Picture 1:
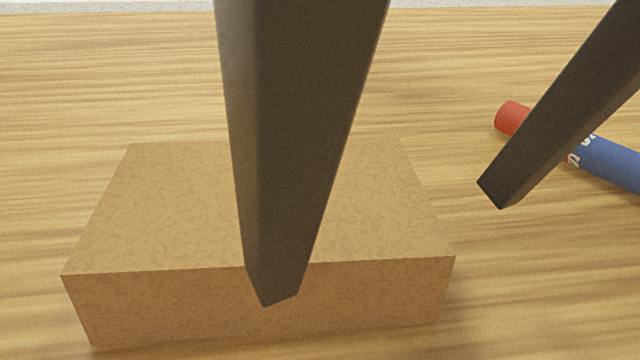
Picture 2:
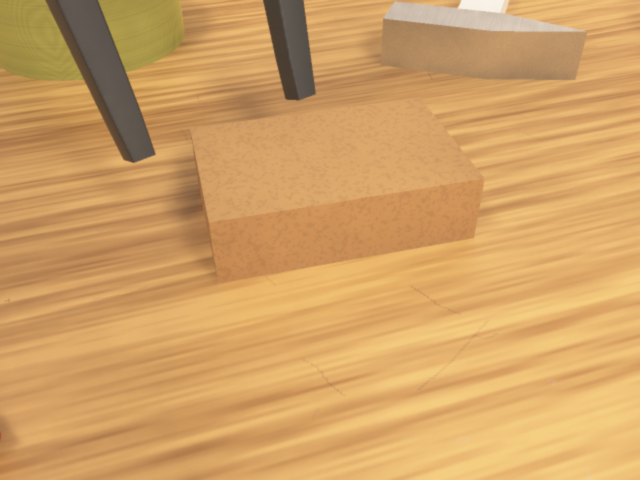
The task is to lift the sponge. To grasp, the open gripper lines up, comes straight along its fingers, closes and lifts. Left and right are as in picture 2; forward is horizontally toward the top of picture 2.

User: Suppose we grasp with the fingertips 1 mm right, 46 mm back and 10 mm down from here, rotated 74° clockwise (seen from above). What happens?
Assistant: It slips out as the fingers close.
